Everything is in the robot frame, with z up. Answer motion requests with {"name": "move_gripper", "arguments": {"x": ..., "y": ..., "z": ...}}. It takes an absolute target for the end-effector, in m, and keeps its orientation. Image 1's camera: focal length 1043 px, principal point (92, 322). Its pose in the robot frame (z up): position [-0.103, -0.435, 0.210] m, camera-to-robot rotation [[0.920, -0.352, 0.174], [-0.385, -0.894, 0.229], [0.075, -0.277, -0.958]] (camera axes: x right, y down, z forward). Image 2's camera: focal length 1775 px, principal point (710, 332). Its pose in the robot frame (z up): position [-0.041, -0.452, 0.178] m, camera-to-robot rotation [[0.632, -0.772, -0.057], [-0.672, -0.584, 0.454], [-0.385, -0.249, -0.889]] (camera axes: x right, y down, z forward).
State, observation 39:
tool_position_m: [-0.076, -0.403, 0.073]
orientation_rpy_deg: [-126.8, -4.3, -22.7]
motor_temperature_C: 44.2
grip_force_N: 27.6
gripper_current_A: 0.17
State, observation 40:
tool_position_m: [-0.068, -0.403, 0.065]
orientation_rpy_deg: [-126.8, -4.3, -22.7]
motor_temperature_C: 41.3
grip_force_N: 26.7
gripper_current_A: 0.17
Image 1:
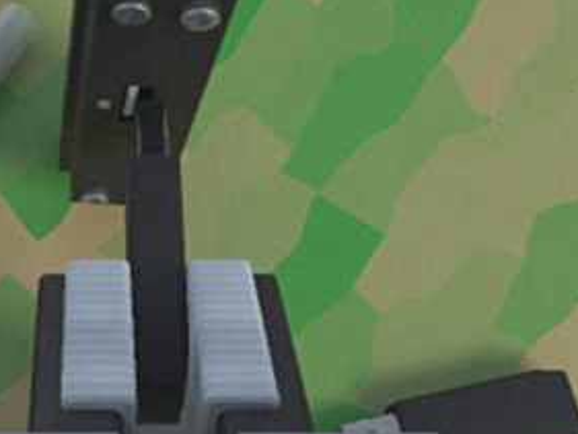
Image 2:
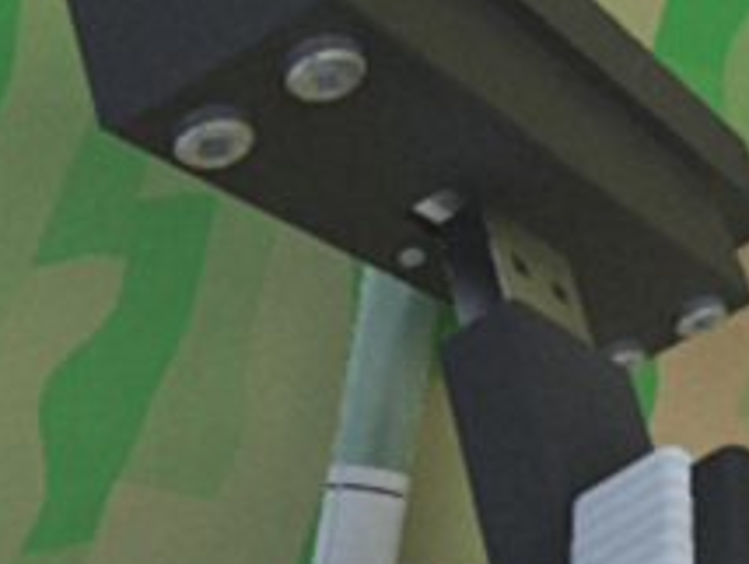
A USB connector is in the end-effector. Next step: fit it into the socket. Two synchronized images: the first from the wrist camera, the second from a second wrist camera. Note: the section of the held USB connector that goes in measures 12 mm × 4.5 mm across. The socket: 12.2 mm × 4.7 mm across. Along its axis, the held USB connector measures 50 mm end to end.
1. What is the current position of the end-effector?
[-0.068, -0.403, 0.065]
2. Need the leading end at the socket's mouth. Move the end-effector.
{"name": "move_gripper", "arguments": {"x": -0.069, "y": -0.400, "z": 0.066}}
